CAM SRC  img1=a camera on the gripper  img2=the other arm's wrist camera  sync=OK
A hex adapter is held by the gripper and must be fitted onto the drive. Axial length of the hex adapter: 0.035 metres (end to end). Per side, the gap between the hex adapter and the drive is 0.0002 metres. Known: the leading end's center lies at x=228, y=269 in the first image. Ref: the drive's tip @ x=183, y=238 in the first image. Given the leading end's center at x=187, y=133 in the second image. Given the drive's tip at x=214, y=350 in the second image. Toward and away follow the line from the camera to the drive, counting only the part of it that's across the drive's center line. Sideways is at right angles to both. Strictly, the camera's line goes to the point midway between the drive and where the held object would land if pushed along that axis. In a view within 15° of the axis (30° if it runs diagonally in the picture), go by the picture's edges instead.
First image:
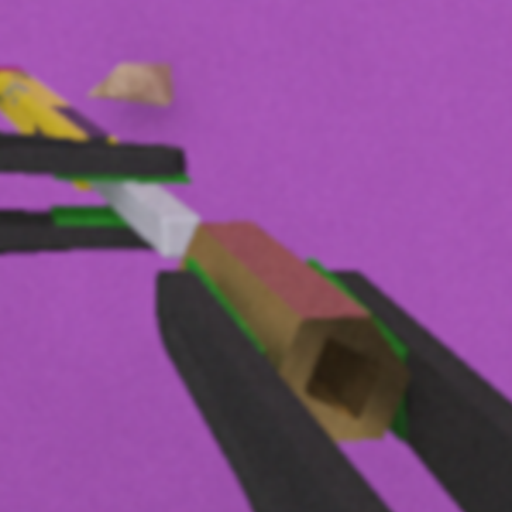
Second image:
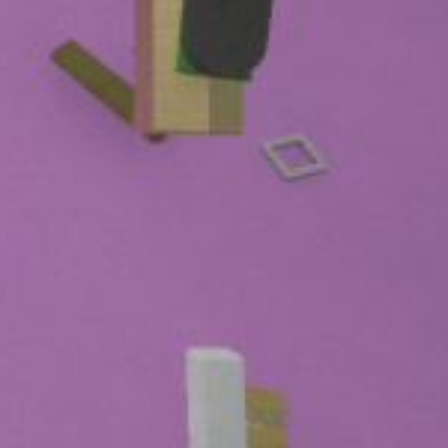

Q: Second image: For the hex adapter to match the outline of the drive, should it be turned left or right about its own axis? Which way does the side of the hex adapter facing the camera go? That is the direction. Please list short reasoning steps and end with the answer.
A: Across its leading end, its midline runs from x=136, y=132 to x=239, y=135
Matched to the drive, that would run from x=138, y=131 to x=235, y=135
So it's rolled about 27° left
Answer: Right

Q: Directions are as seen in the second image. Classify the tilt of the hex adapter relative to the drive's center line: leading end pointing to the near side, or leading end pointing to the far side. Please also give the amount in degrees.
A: Near side, 1°

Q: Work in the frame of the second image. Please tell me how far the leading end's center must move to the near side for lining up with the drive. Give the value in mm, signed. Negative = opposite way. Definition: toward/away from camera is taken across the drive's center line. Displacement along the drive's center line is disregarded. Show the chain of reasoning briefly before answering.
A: The second image: leading end at x=187, y=133, drive at x=214, y=350
The first image: leading end at x=228, y=269, drive at x=183, y=238
Let g be the gap along the axis, d the offset away from the second image's camera, and s the offset to the right in the second image
s ≈ -2.6 mm
In the second image it looks 30.5 mm out along the axis: 0.98 g + 0.17 d = 30.5
In the first image it looks 6.7 mm out along the axis: 0.38 g + 0.87 d + 0.32 s = 6.7
Solving: g = 32.0 mm, d = -5.3 mm
Answer: -5.3
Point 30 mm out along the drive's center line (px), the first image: x=252, y=297
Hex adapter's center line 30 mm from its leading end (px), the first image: x=321, y=358
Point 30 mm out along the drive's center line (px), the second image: x=206, y=146
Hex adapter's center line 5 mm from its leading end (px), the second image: x=187, y=99
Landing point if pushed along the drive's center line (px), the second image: x=195, y=355
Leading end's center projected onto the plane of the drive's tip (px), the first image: x=158, y=211
